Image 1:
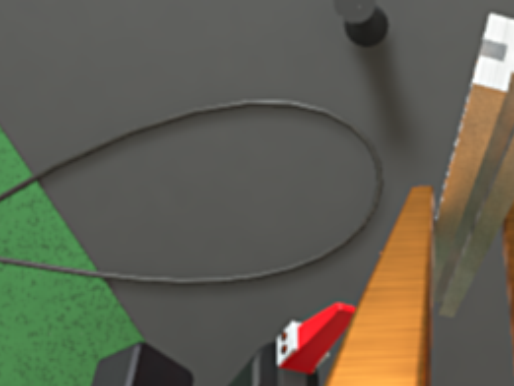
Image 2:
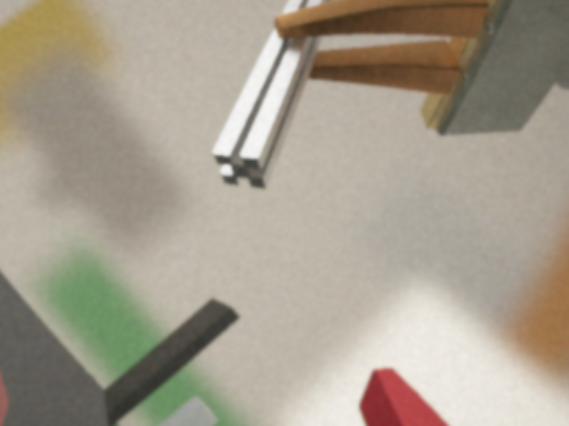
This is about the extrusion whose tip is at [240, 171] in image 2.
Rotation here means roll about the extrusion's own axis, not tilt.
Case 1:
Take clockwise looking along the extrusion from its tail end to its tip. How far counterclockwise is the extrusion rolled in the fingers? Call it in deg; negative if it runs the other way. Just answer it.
-14
